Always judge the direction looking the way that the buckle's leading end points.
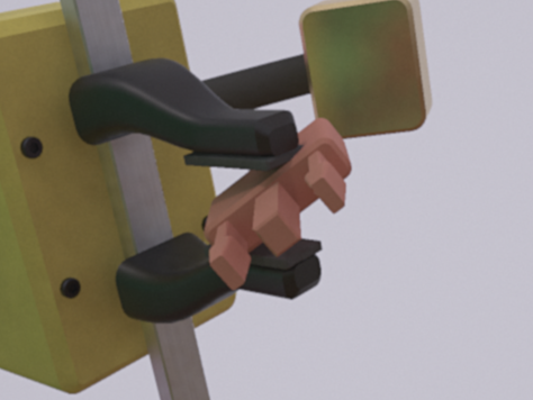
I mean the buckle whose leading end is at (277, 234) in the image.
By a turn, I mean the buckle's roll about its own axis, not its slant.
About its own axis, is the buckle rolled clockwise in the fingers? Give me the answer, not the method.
yes
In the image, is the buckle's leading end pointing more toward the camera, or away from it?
toward
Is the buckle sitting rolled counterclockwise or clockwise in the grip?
clockwise
